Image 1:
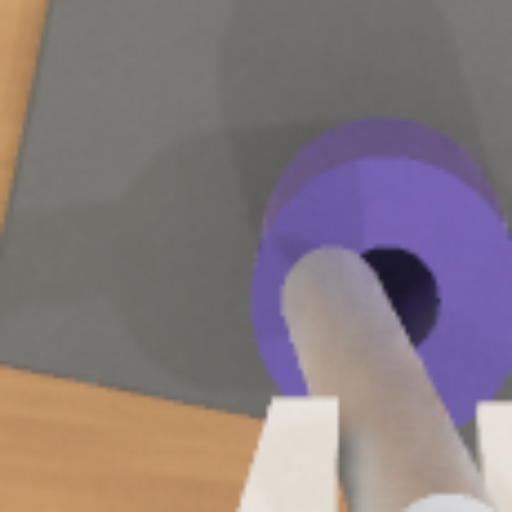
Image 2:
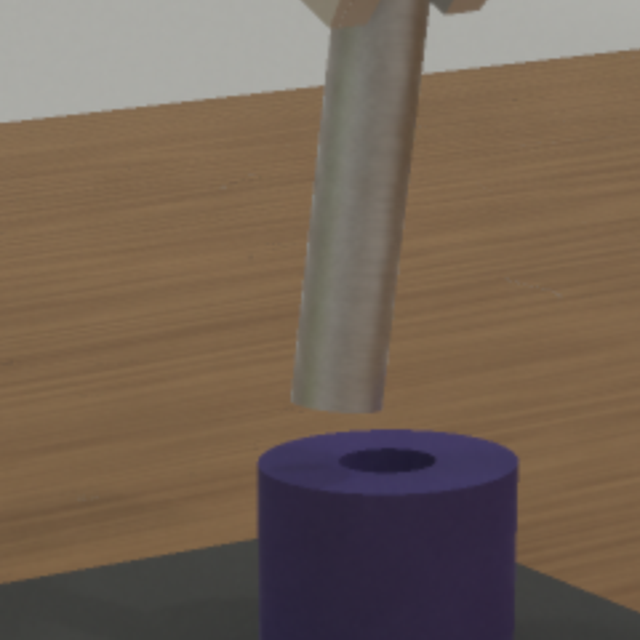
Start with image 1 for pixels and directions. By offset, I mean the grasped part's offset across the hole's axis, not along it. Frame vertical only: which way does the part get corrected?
Toward the bottom
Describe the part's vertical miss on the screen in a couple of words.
Too far up
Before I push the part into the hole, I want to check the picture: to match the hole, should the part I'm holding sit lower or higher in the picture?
lower
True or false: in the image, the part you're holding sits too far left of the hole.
True
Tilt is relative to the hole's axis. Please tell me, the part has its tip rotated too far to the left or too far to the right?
Too far to the left.
